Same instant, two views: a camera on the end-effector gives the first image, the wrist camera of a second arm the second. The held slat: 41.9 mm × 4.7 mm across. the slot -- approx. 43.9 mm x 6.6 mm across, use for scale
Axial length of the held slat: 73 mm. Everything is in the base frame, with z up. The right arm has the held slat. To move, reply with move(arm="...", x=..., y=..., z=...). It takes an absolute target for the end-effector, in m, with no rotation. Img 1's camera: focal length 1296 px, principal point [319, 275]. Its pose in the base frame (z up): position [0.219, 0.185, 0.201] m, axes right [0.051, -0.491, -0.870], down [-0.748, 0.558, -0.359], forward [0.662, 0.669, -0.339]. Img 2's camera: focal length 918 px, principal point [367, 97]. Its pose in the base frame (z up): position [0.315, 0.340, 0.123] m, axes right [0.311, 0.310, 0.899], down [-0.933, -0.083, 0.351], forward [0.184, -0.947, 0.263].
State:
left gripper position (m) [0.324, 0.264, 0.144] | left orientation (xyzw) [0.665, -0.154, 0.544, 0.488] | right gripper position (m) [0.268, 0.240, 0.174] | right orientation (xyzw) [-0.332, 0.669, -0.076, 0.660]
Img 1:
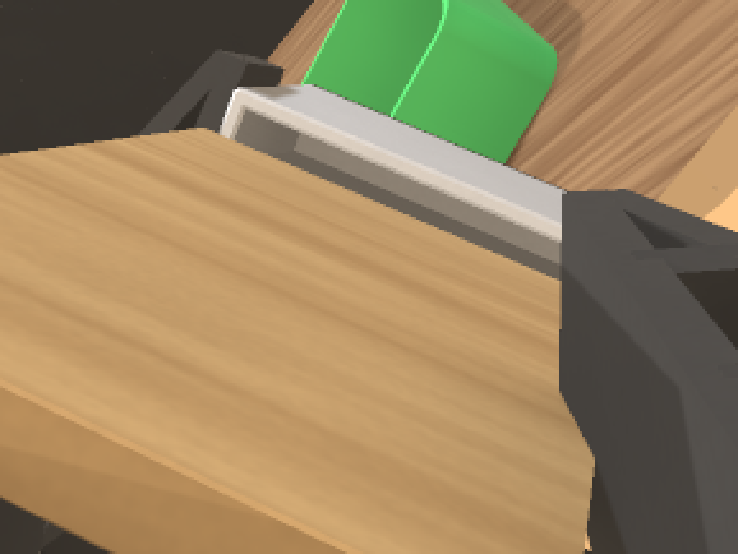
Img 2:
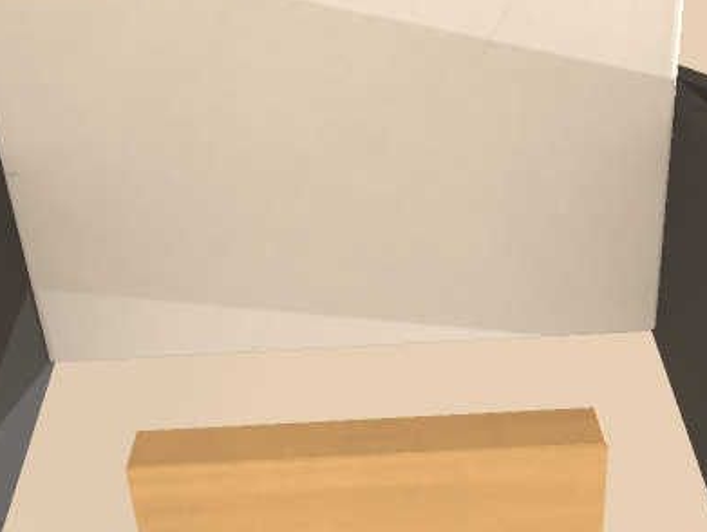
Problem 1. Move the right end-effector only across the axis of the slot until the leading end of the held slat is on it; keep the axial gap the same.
move(arm="right", x=0.268, y=0.240, z=0.174)
